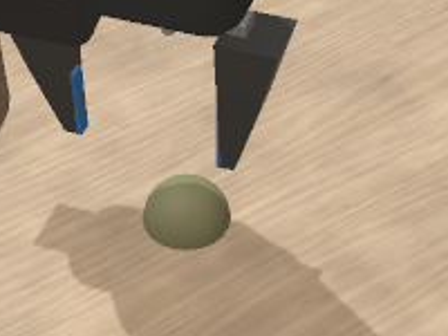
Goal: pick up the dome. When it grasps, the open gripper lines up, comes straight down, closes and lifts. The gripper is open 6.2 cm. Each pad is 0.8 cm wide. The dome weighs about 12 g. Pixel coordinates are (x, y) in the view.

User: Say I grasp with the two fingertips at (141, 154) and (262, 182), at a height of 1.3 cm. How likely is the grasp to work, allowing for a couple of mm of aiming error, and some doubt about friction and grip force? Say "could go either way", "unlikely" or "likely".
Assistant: unlikely
